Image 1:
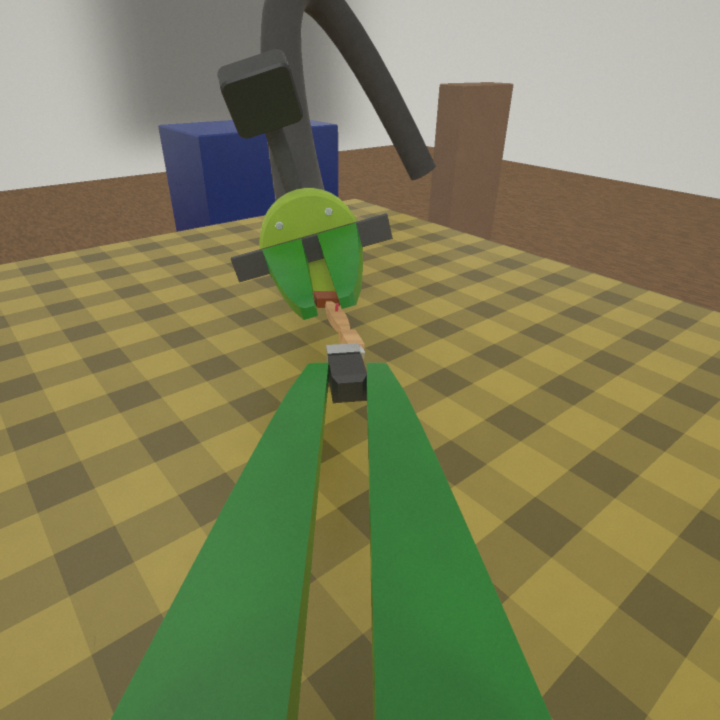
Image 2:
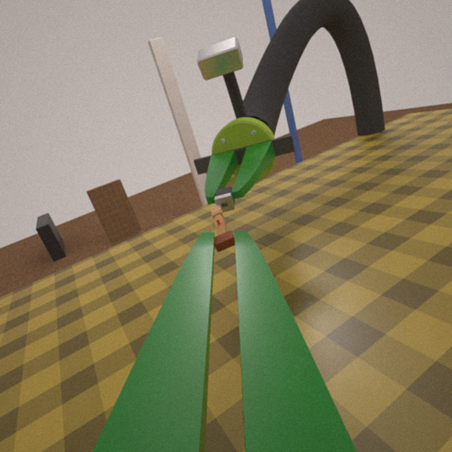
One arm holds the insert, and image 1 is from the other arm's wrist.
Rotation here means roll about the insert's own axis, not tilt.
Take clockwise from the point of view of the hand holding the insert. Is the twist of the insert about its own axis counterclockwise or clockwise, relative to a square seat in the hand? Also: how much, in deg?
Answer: 21° counterclockwise
